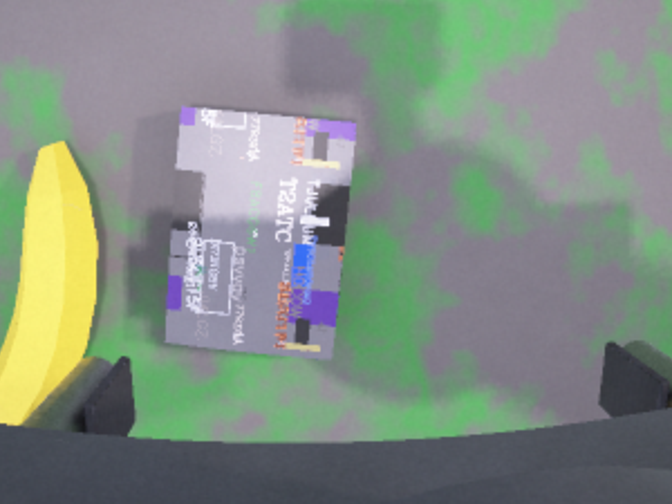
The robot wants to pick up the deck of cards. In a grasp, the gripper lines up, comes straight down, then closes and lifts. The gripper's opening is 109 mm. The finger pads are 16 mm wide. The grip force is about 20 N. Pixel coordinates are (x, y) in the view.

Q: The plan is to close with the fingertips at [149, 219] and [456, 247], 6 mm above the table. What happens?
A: It's held firmly, and lifts cleanly.
